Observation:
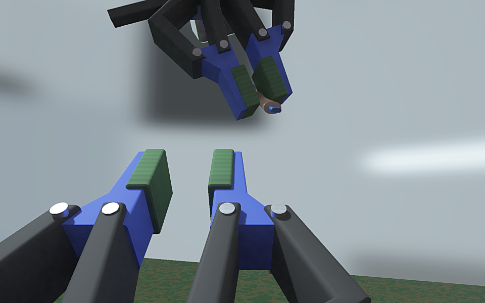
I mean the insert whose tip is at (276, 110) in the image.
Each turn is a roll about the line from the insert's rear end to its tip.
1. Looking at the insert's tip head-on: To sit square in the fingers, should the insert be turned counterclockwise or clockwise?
counterclockwise
